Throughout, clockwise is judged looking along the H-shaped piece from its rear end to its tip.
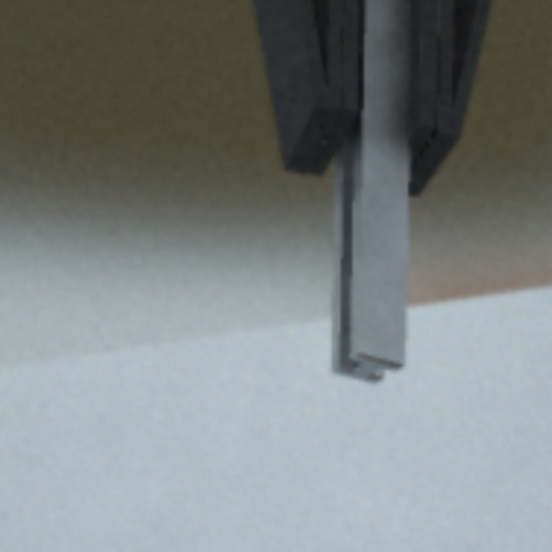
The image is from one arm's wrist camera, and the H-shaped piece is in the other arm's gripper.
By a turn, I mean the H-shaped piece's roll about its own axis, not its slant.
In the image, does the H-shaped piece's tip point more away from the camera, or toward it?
Toward
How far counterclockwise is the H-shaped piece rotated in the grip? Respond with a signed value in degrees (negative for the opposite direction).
13
